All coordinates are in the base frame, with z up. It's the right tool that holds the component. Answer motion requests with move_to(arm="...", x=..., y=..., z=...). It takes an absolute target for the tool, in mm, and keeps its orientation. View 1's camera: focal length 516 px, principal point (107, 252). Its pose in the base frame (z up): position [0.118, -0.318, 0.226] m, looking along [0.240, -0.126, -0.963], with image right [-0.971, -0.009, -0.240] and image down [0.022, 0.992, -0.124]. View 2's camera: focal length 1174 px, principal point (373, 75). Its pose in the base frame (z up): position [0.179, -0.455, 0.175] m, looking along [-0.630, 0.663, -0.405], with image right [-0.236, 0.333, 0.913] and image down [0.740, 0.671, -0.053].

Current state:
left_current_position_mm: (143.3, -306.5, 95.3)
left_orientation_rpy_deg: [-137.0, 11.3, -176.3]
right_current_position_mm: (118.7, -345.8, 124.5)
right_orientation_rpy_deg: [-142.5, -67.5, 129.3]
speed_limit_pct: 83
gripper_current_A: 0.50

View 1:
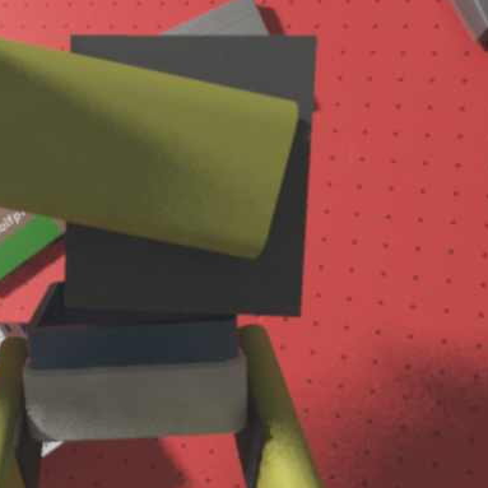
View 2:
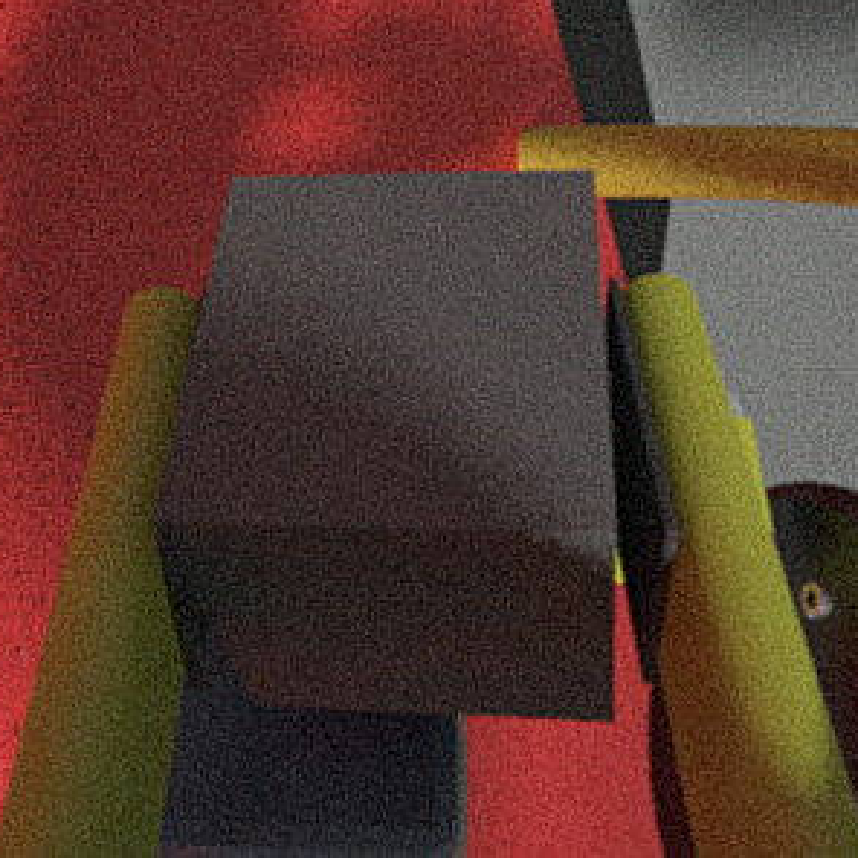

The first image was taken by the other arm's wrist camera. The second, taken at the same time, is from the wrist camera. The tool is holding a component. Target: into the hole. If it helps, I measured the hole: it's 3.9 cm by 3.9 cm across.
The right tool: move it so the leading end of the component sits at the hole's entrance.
move_to(arm="right", x=131.6, y=-346.0, z=105.7)
